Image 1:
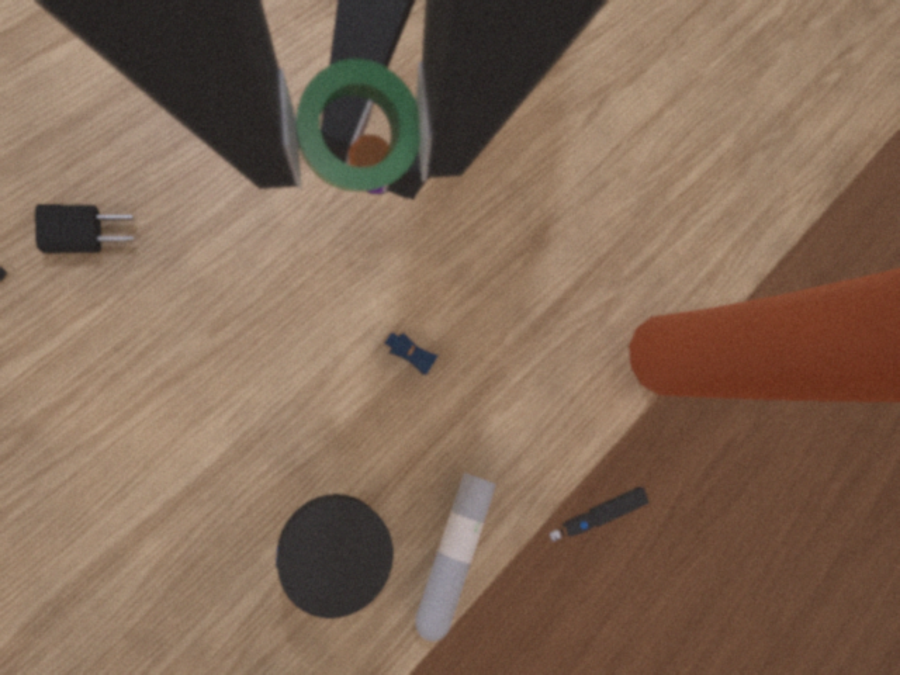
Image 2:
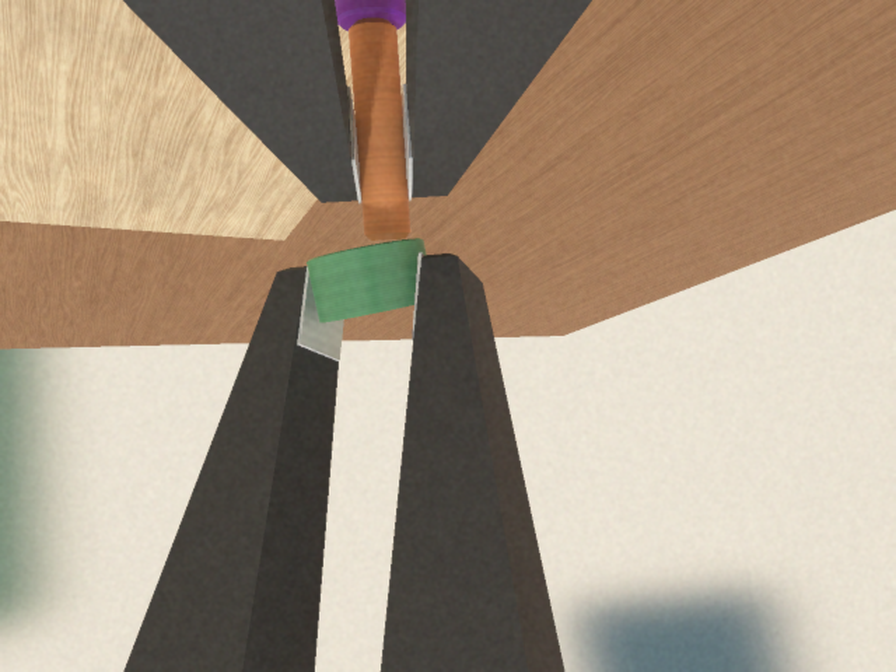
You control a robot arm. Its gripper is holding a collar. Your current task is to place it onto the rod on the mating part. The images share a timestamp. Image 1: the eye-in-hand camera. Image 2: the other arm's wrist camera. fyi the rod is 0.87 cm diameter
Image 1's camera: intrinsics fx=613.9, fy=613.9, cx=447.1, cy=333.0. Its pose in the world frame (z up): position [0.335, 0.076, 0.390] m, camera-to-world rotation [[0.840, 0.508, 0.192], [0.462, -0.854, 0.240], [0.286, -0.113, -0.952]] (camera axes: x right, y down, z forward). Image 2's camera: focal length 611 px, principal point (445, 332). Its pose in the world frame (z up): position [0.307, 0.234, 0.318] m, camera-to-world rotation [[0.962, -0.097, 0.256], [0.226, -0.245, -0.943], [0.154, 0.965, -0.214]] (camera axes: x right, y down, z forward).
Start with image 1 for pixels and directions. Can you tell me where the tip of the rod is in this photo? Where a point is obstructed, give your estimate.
(370, 156)

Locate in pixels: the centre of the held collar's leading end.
(354, 133)

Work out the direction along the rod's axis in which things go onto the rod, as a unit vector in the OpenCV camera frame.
[-0.10, -0.21, 0.97]

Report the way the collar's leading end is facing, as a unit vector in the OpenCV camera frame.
[-0.24, -0.19, 0.95]

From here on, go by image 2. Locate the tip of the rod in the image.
(388, 239)

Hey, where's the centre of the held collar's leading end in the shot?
(365, 250)

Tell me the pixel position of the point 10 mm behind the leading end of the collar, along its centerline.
(376, 303)

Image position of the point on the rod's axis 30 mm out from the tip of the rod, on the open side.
(399, 394)

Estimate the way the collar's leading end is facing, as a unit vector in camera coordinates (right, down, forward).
[-0.20, -0.98, -0.09]

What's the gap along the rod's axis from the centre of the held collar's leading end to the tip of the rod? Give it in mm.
2 mm

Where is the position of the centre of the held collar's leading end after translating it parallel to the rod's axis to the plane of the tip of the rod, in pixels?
(364, 241)

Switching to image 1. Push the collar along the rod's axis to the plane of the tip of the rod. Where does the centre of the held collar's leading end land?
(354, 134)

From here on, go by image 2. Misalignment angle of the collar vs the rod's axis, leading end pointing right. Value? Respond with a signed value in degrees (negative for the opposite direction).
-7

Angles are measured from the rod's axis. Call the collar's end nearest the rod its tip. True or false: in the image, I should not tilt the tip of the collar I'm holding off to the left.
True

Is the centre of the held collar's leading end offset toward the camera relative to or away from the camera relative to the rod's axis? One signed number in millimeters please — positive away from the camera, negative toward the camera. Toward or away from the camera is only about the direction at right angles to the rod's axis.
-3

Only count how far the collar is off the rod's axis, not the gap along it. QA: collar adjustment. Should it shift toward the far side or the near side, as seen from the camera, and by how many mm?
Far side, 3 mm

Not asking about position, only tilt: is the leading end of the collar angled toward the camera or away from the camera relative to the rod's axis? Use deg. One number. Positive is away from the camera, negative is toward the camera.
4
